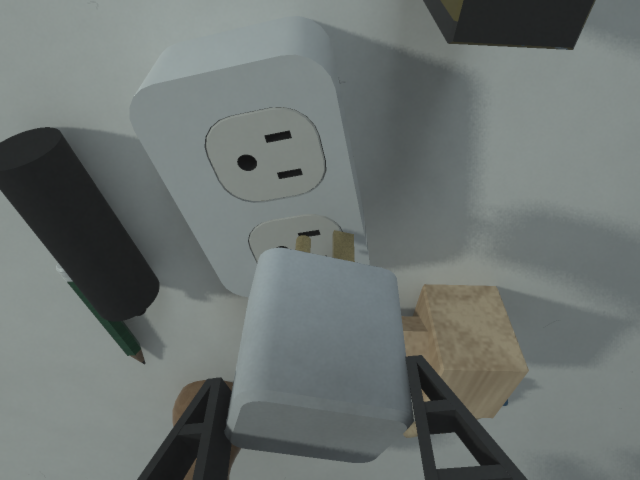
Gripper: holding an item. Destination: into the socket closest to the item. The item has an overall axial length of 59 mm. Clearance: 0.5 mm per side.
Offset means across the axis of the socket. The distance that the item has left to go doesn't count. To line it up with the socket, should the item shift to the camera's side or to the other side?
the other side
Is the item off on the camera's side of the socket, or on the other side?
the camera's side
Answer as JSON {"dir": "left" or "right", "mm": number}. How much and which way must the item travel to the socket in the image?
{"dir": "left", "mm": 7.6}
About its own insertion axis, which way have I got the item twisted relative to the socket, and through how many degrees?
Clockwise, through 27 degrees.
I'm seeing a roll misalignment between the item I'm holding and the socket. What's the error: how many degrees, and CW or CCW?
27° CW
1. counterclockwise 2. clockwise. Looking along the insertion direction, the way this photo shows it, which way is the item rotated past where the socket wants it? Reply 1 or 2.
2
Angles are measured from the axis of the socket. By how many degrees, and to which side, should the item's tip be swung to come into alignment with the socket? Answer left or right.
2 degrees, left
